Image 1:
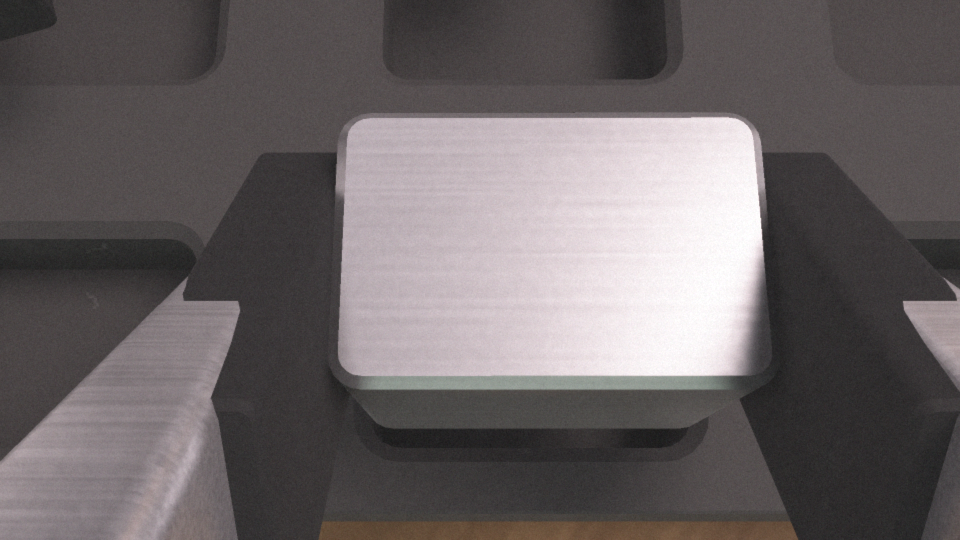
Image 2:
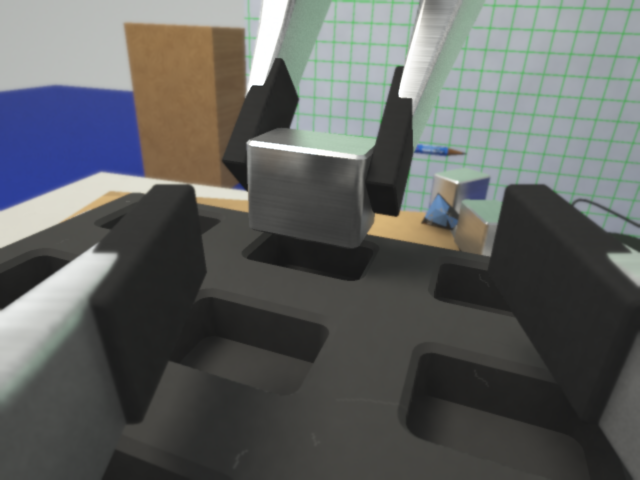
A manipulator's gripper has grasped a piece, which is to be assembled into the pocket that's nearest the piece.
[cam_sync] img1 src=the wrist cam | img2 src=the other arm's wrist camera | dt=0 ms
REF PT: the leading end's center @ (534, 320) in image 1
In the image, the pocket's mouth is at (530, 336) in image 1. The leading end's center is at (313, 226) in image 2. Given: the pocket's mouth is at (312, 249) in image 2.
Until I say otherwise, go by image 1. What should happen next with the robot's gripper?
It's lined up and straight, so push it straight in.
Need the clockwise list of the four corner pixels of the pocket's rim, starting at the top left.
(374, 234), (682, 234), (695, 446), (367, 446)
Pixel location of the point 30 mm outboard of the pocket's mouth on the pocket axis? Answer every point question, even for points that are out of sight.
(548, 262)
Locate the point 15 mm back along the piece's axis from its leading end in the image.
(542, 283)
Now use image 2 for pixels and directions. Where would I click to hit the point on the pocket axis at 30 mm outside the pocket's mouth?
(315, 159)
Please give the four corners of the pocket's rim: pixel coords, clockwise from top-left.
(242, 255), (276, 225), (376, 244), (356, 279)
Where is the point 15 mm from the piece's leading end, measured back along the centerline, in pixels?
(314, 180)
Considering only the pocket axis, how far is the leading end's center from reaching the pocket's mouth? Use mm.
8 mm
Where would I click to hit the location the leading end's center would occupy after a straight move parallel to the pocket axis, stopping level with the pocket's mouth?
(312, 249)
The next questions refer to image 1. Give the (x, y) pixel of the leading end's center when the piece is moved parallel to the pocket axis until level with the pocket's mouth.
(530, 336)
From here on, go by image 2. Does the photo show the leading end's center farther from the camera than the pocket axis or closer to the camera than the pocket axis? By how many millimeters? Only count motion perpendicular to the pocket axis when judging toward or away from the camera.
0 mm
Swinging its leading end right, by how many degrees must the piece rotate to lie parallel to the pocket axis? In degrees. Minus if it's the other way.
0
